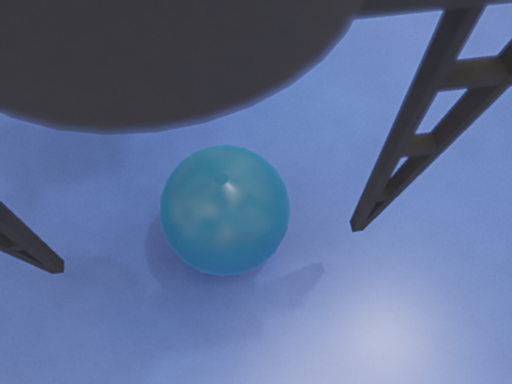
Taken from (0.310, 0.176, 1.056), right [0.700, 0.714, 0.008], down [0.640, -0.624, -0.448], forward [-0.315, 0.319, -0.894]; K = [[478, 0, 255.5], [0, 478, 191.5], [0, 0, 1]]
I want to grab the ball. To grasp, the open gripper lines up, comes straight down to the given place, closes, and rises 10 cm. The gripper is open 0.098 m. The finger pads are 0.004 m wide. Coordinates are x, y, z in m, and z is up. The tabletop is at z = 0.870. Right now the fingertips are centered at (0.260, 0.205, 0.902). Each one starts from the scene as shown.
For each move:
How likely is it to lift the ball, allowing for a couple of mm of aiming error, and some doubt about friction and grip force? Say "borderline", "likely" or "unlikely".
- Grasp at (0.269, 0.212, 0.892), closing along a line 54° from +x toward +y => unlikely
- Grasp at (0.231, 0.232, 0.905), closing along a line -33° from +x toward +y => borderline
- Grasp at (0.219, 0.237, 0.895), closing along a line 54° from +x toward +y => unlikely
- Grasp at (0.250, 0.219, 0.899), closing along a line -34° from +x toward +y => likely
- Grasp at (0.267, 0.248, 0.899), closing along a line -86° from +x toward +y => unlikely
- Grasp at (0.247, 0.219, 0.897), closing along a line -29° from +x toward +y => likely
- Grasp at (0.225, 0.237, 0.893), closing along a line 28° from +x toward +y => unlikely
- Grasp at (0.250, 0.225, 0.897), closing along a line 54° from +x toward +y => likely
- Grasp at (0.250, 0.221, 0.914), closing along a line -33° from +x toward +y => unlikely
